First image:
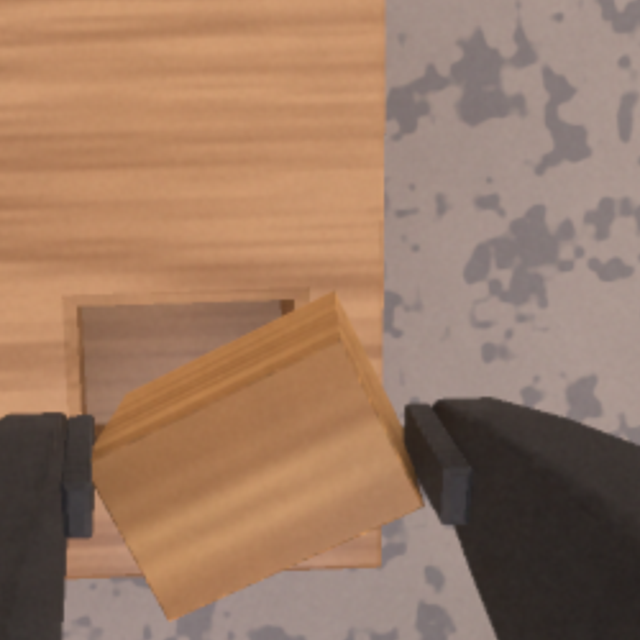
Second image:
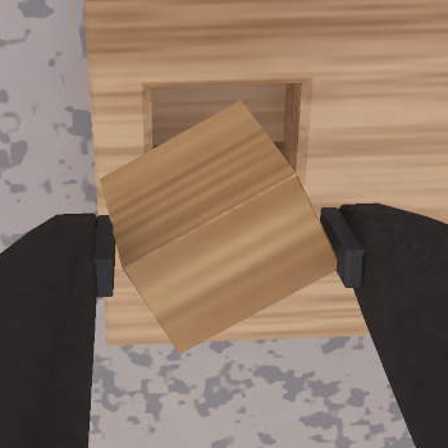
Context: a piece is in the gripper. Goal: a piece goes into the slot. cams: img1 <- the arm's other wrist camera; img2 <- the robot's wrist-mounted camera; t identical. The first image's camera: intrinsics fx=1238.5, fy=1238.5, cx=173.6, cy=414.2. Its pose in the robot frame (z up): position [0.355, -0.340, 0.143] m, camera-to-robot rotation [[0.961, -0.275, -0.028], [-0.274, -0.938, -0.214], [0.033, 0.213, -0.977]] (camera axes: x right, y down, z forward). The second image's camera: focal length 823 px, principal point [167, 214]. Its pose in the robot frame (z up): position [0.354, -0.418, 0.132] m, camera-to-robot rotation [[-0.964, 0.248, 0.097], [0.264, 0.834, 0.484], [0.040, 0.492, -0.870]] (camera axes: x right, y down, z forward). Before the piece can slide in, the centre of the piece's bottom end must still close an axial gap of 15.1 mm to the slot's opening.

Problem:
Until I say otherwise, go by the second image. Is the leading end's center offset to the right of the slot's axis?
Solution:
No
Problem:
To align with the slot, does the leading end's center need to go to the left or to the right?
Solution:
Right
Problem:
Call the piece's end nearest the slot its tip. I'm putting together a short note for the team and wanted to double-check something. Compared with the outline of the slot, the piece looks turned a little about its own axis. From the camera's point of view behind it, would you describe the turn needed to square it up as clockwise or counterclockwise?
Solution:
Clockwise
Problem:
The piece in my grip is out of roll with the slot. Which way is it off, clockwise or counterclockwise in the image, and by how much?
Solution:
Counterclockwise, by 26°.
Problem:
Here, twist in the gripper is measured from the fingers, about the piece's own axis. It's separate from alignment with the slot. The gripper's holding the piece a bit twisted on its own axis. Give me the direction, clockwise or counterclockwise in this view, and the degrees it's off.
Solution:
Counterclockwise, 26°
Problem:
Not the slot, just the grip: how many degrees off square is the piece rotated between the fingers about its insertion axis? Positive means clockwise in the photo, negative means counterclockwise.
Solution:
-26°
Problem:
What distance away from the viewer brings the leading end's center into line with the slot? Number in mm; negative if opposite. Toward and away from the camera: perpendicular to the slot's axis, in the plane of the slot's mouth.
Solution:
1.5
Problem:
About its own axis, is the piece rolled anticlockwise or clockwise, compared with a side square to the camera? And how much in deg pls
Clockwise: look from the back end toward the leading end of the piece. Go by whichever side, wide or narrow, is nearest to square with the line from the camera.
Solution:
Anticlockwise, 3°
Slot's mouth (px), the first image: [188, 377]
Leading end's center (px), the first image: [263, 409]
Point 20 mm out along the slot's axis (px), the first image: [198, 419]
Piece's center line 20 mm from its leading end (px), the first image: [253, 471]
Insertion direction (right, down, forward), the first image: [-0.03, -0.21, 0.98]
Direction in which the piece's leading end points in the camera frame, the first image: [0.11, -0.24, 0.96]
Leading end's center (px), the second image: [192, 179]
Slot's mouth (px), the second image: [226, 135]
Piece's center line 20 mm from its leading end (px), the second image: [227, 252]
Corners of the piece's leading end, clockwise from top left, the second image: [99, 178], [240, 99], [281, 181], [148, 254]
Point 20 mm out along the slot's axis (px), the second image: [242, 197]
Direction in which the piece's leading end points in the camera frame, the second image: [-0.18, -0.46, 0.87]
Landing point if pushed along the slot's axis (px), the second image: [185, 134]
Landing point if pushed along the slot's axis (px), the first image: [248, 379]
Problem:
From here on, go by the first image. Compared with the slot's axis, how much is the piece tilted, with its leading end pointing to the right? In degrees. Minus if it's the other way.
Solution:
8
